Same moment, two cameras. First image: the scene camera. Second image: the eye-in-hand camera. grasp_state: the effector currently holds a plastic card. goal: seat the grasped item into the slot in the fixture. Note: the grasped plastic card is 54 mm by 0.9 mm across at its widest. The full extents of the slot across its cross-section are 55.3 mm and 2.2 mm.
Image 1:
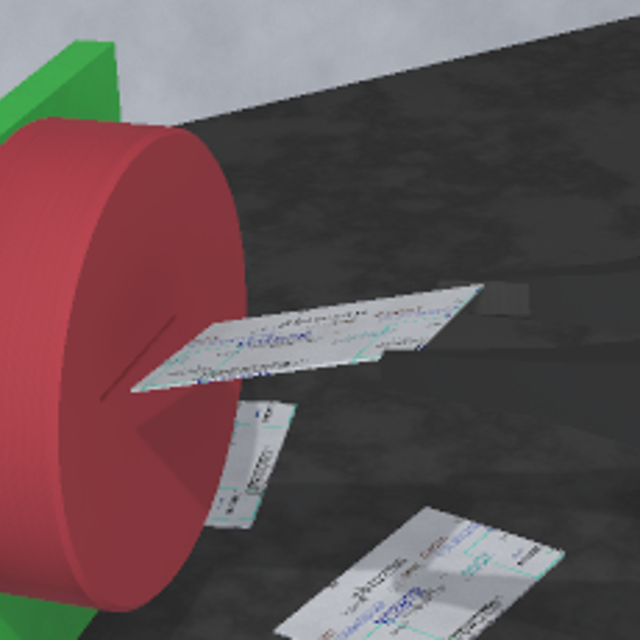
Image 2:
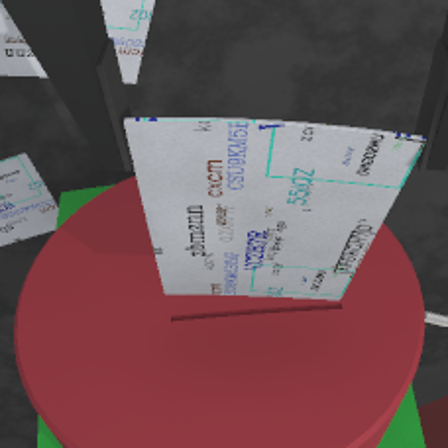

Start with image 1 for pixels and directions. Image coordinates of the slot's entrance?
(140, 356)
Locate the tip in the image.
(173, 356)
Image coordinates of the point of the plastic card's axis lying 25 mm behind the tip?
(250, 346)
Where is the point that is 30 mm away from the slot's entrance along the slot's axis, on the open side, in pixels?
(238, 368)
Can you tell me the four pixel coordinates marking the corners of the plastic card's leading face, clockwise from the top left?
(132, 387), (210, 325), (211, 328), (132, 390)
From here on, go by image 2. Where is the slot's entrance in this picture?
(257, 311)
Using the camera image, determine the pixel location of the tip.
(252, 294)
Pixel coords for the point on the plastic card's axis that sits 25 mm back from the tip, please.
(257, 261)
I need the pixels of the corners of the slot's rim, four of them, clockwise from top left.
(171, 315), (340, 303), (342, 308), (171, 321)
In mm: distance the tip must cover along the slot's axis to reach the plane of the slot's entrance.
9.3 mm
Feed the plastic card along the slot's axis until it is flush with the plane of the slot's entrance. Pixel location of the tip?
(252, 312)
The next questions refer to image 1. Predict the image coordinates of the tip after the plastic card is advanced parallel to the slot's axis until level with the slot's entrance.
(142, 353)
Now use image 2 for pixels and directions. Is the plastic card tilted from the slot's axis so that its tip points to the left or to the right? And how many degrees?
3° left
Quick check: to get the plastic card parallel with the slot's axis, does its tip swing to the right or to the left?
right
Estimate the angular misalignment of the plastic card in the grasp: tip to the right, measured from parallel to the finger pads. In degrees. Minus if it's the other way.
-5
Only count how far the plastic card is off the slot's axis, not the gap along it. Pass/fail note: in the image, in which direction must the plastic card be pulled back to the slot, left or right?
Right
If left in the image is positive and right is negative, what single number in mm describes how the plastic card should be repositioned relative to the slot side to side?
-1.6 mm
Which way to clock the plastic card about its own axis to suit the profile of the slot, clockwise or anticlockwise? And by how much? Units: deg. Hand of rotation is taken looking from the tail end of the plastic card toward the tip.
6° anticlockwise
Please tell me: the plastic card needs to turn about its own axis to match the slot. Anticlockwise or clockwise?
anticlockwise
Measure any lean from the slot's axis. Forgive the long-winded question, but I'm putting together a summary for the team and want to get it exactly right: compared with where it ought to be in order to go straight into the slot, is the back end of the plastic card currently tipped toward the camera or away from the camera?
Toward
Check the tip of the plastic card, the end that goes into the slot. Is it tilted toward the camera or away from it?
Away from it
